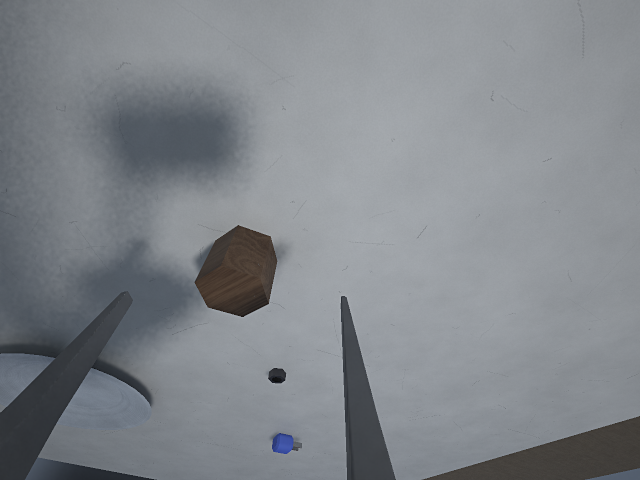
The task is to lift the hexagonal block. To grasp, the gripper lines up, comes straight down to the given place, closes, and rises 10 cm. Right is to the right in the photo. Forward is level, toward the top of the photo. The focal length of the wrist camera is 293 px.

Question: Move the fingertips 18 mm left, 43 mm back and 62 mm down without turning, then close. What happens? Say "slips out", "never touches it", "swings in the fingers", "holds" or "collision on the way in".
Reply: holds

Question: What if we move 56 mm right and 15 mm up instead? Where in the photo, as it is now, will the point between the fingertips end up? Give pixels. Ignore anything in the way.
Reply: (369, 330)

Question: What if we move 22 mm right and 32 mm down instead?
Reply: (293, 251)

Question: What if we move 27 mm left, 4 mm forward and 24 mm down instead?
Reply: (190, 254)

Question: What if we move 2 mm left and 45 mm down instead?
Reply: (252, 235)

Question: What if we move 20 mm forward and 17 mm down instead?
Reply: (236, 236)

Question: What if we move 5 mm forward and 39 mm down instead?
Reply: (252, 234)

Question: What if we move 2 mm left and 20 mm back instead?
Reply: (239, 326)

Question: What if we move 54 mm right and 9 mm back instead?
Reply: (360, 313)
